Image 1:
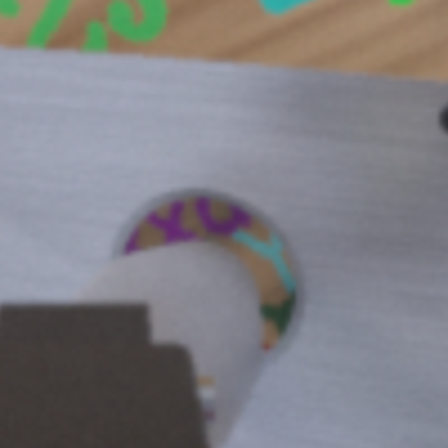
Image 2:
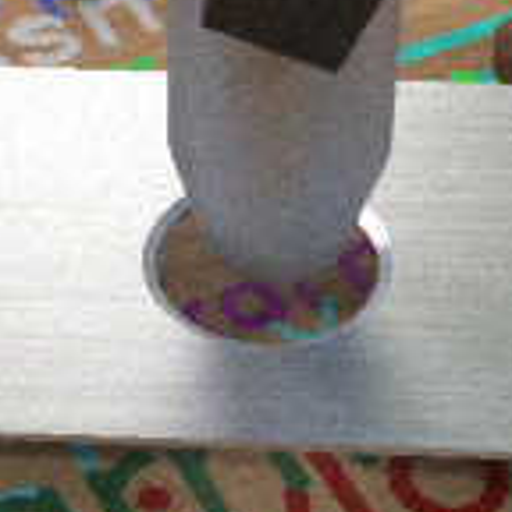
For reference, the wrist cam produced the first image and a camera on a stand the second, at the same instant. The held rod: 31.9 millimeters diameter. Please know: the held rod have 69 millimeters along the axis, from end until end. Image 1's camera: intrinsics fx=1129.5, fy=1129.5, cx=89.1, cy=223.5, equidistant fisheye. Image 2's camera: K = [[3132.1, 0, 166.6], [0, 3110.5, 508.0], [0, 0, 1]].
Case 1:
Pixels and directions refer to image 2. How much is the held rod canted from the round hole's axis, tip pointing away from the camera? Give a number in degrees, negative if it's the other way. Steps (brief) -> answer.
If it were straight, the held rod would be seen about 46° from end-on
It's seen about 46° from end-on
Its tail end leans 46 - 46 = 0°
Final answer: 0
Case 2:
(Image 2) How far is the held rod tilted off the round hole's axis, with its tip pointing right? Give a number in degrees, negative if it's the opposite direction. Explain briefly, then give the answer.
Tip at (274,234)
30 mm back along its center line: (282,79)
If it were straight, that would be at (278,79)
The difference has a component of 3.4 px right
At about 7.2 px/mm, that's 3.4 / 7.2 = 0.5 mm
Its tail end leans asin(0.5 / 30) = 1° that way, so its tip points left
Final answer: -1
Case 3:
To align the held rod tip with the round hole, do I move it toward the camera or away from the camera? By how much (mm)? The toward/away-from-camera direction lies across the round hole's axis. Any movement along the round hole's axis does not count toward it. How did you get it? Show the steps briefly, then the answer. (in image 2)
Image 2: tip at (274,234), round hole at (267,259)
Image 1: tip at (201,296), round hole at (204,287)
Let g be the gap along the axis, d the offset away from image 2's camera, and s the offset to the right in image 2
s ≈ 1.0 mm
In image 2 it looks 3.8 mm out along the axis: 0.71 g + 0.7 d = 3.8
In image 1 it looks 1.7 mm out along the axis: 0.49 g - 0.72 d - 0.5 s = 1.7
Solving: g = 5.0 mm, d = 0.4 mm
Final answer: Toward, 0.4 mm
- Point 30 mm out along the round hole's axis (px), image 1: (146,360)
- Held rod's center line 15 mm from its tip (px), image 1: (174,332)
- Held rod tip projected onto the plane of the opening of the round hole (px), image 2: (274,258)
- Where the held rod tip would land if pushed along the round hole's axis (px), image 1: (210,285)
